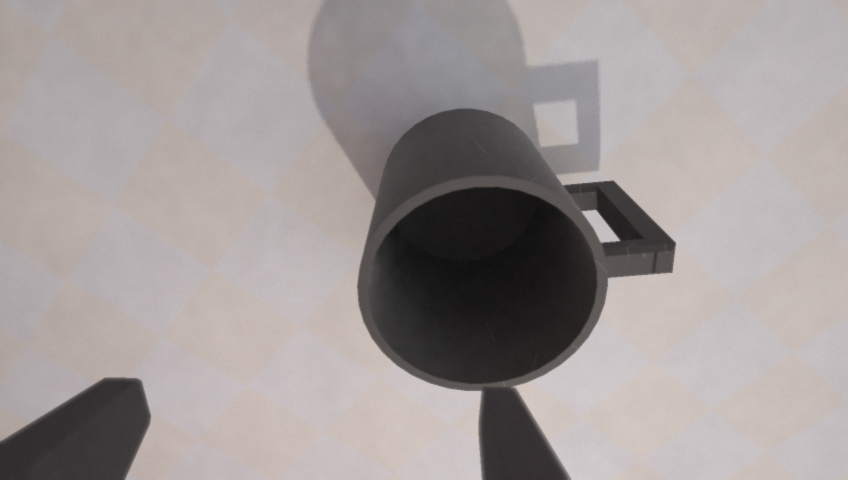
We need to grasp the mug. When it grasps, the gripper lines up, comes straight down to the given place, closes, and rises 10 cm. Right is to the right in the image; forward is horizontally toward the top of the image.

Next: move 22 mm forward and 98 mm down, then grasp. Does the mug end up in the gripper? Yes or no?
No

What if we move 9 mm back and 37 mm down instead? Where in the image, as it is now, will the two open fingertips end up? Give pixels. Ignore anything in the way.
[221, 326] and [465, 332]

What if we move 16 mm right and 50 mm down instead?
[286, 275] and [518, 281]
